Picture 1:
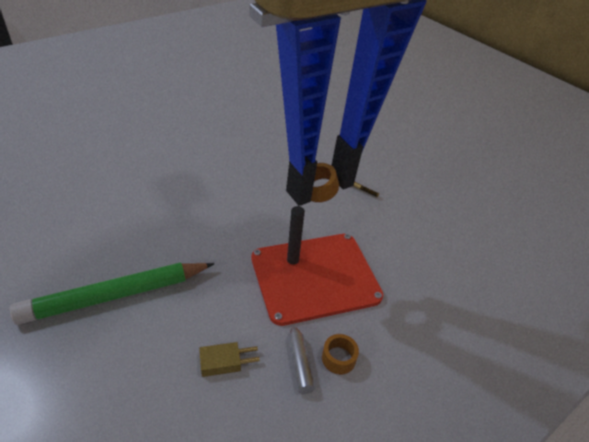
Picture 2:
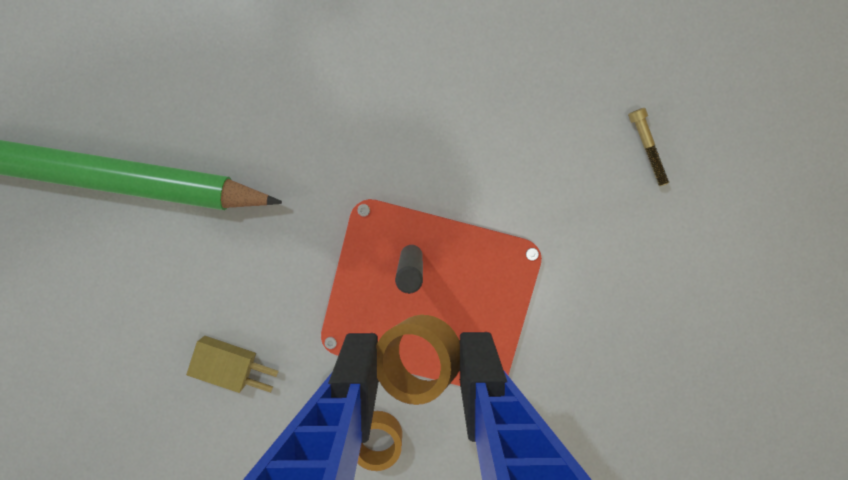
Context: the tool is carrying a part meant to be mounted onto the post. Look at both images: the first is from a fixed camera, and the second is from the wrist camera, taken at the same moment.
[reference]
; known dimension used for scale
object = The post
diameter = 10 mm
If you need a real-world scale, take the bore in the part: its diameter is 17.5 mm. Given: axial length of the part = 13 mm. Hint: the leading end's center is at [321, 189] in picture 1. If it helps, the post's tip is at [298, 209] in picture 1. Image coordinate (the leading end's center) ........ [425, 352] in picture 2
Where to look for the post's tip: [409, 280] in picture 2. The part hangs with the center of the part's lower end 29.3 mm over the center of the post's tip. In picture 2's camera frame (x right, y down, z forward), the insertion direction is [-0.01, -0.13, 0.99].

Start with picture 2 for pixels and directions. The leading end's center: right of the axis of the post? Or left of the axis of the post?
Right
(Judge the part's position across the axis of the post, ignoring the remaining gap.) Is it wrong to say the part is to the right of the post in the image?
No
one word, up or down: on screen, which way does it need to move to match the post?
up
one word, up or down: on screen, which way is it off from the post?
down
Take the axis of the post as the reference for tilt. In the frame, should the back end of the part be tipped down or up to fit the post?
down
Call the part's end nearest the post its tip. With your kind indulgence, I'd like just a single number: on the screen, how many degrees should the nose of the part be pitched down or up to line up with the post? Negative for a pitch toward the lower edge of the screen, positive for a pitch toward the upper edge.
+3°
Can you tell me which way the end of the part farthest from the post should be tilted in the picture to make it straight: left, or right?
Right
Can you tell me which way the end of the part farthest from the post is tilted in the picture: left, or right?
Left
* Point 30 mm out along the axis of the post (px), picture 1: [301, 176]
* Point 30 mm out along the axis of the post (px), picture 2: [406, 301]
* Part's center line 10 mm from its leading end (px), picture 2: [414, 361]
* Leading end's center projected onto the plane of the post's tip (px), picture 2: [425, 324]
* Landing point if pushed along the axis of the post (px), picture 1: [317, 221]
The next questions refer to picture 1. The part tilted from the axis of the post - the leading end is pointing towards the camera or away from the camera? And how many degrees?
10° away
